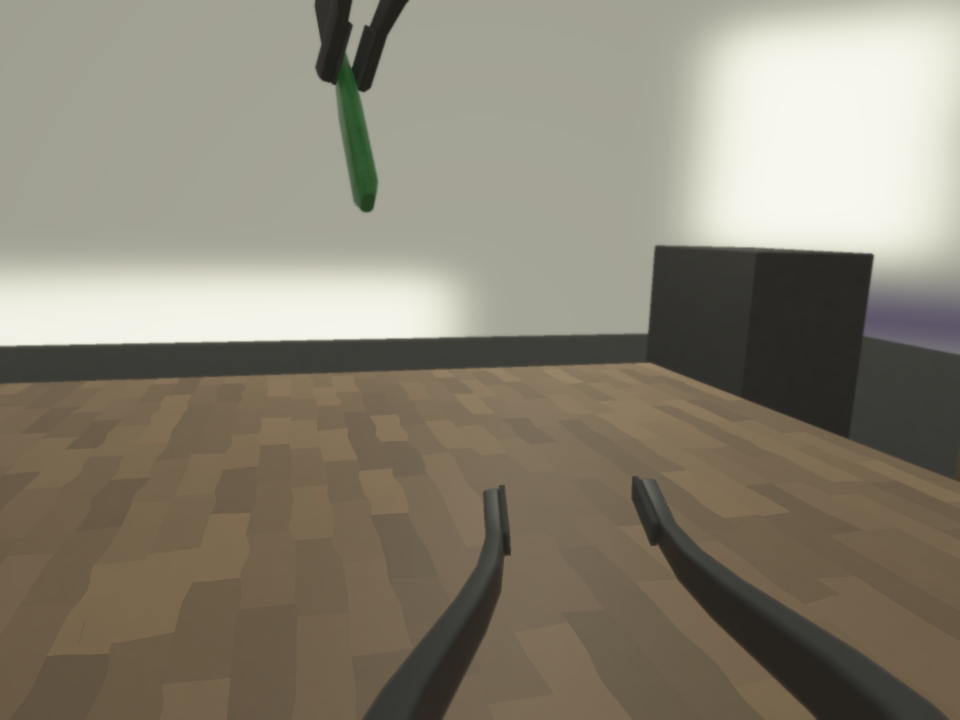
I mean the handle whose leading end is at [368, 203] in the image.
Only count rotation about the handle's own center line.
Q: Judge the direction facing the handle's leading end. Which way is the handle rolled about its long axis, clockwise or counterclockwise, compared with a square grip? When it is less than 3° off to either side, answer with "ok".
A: Counterclockwise
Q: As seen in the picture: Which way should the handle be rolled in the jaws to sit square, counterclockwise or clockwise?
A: Clockwise
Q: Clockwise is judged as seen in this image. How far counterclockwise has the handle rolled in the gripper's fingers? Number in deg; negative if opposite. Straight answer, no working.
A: 16
